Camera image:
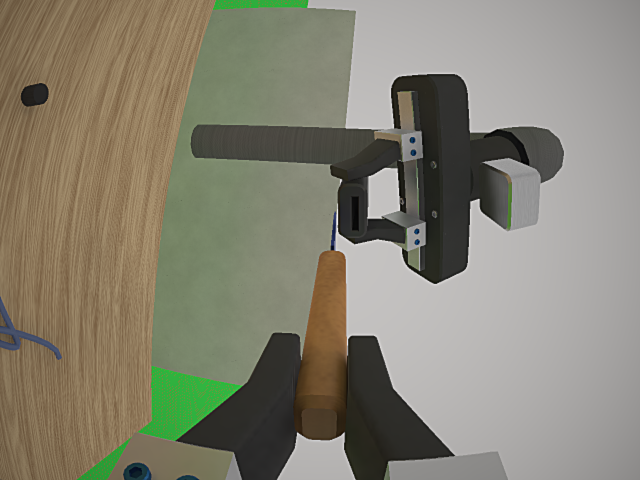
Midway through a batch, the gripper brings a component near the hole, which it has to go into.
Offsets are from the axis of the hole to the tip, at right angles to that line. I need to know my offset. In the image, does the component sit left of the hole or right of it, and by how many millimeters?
Left of it, 9 mm

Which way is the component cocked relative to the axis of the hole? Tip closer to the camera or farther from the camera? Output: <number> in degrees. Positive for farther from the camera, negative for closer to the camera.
4

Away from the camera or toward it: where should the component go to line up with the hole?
Toward it

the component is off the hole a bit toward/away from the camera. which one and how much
away, 9 mm

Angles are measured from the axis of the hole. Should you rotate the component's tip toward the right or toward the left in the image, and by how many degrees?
Toward the right, 4°

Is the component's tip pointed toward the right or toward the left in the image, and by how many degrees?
Toward the left, 4°

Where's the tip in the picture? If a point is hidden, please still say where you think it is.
(335, 226)

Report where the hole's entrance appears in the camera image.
(354, 214)

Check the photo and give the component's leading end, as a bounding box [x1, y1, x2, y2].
[334, 211, 336, 241]

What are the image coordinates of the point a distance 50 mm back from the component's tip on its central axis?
(332, 260)

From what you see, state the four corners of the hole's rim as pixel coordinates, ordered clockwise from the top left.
(351, 197), (357, 197), (358, 231), (351, 230)

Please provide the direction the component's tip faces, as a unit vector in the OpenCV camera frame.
[0.06, -0.33, 0.94]

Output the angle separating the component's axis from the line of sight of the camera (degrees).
17 degrees

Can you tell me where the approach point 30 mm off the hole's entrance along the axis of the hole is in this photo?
(351, 232)

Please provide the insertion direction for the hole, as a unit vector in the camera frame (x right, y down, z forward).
[0.14, -0.37, 0.92]

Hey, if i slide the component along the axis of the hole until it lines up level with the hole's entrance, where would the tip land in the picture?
(335, 225)

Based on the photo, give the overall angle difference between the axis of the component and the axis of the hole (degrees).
5 degrees
